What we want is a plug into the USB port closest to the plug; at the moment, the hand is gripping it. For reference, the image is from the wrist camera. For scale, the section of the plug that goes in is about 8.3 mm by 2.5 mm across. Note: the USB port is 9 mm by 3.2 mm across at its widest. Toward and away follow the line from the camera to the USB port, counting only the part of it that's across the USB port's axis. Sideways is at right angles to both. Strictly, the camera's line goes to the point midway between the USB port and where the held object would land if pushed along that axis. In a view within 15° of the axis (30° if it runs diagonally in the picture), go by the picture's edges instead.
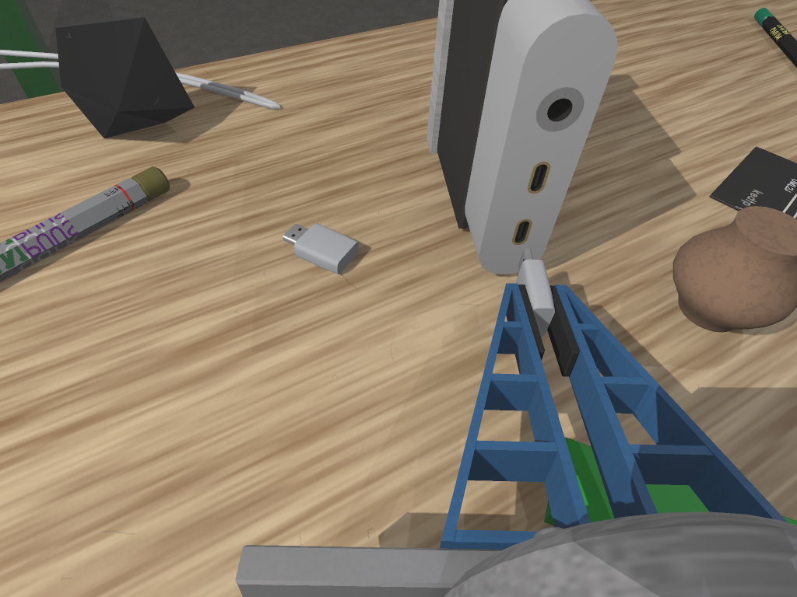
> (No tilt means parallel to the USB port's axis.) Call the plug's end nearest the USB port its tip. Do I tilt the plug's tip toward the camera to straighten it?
Yes.
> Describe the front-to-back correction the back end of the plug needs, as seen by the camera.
Leaning away from the camera
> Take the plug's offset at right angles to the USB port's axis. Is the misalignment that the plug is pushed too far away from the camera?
Yes
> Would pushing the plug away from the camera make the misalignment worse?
Yes
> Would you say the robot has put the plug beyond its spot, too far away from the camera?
Yes
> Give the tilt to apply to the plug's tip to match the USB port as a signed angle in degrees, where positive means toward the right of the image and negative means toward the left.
-6°
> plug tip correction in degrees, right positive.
-6
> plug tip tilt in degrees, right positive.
6
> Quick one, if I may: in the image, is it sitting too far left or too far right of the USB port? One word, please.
left
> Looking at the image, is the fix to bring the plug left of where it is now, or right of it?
The fix is to bring it right.
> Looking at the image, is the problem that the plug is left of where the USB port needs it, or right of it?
It's left of it.
